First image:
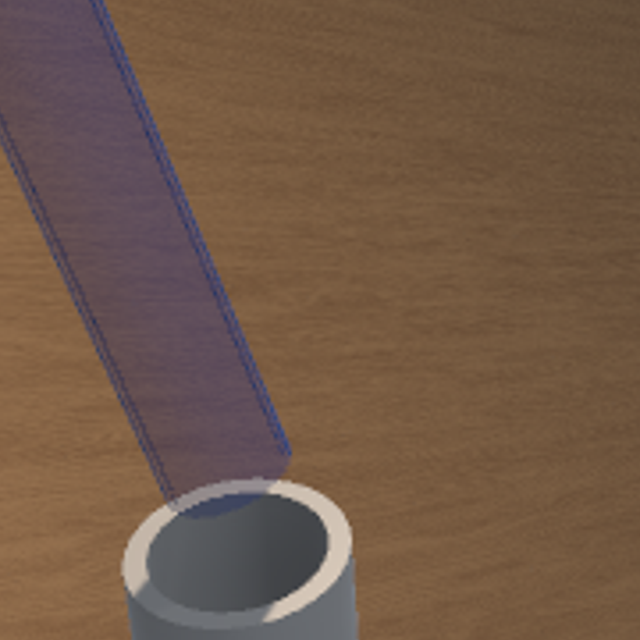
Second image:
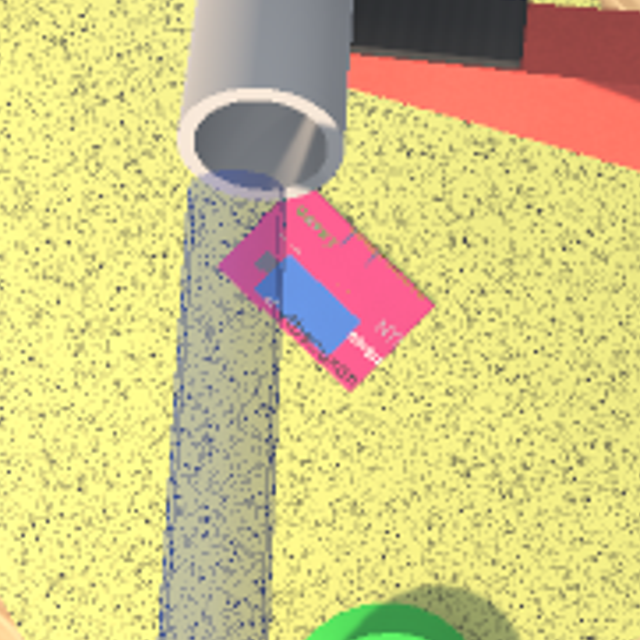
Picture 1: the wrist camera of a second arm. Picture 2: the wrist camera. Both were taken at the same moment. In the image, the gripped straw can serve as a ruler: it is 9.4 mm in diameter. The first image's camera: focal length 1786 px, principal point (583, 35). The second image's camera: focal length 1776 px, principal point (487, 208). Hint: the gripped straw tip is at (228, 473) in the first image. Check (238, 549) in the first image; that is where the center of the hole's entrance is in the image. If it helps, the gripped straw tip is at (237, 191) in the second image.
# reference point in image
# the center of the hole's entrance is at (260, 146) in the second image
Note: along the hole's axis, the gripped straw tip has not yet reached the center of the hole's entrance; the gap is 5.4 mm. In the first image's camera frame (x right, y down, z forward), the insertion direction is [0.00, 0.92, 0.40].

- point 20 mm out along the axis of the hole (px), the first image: (215, 313)
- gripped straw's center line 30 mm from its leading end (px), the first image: (70, 114)
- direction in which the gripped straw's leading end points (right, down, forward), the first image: [0.26, 0.88, 0.40]
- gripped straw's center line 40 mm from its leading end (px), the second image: (215, 610)
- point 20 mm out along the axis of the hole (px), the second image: (244, 310)
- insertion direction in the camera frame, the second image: [-0.01, -0.76, 0.65]
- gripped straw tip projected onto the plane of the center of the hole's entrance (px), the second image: (242, 150)
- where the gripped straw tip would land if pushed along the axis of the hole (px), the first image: (234, 532)
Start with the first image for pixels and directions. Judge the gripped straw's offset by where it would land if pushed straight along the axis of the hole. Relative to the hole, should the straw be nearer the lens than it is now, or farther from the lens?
Nearer
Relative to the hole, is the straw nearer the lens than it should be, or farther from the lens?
Farther
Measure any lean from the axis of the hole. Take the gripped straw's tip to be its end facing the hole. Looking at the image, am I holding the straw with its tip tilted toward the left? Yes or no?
No
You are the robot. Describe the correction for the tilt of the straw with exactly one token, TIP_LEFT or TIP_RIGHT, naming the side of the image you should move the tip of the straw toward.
TIP_LEFT
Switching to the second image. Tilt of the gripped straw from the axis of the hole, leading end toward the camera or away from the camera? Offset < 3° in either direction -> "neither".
toward
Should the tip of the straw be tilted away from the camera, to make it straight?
Yes
